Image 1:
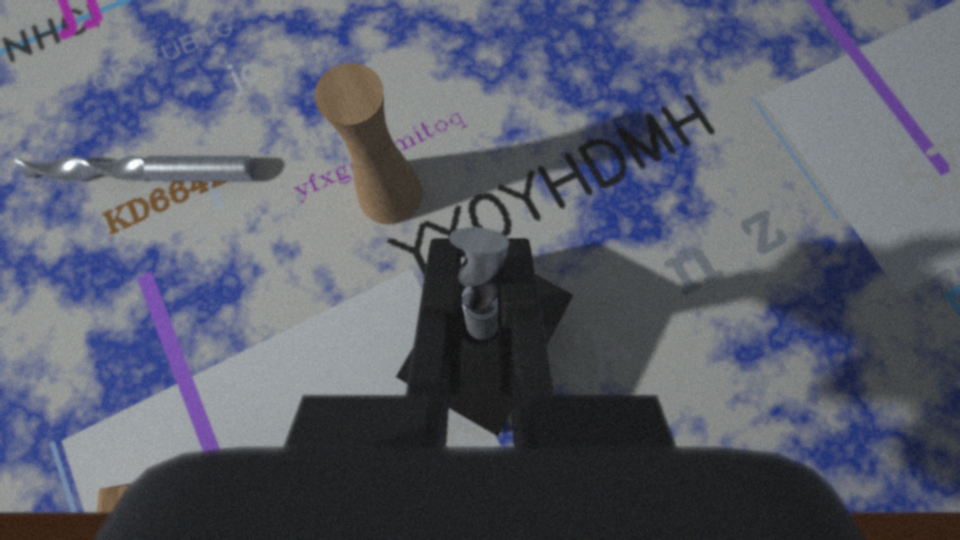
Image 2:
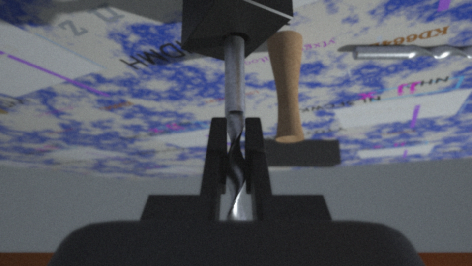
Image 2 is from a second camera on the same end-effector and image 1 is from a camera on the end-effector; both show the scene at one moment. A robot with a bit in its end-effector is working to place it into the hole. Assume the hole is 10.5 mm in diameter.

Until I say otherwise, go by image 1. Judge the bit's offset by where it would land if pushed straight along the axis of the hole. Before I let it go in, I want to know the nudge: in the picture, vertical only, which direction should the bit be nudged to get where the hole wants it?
Up
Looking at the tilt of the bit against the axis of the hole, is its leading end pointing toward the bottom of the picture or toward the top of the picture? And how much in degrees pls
0°
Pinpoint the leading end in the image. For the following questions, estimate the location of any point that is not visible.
(482, 324)
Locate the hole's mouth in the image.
(479, 321)
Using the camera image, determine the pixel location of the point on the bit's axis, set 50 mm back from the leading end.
(480, 280)
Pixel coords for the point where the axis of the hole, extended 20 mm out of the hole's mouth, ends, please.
(479, 306)
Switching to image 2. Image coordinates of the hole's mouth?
(236, 40)
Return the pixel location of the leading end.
(234, 39)
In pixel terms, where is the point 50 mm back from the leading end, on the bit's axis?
(235, 158)
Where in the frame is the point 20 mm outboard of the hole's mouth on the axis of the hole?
(236, 84)
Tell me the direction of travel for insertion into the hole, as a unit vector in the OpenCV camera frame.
[-0.01, -0.97, 0.26]
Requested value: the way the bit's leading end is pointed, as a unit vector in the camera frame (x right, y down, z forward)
[-0.01, -0.96, 0.26]
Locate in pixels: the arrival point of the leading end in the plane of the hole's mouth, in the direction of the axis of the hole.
(234, 39)
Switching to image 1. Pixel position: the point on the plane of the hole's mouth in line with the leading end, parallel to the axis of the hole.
(482, 324)
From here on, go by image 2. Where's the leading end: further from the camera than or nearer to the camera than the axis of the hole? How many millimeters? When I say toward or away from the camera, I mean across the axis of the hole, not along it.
nearer, 0.8 mm
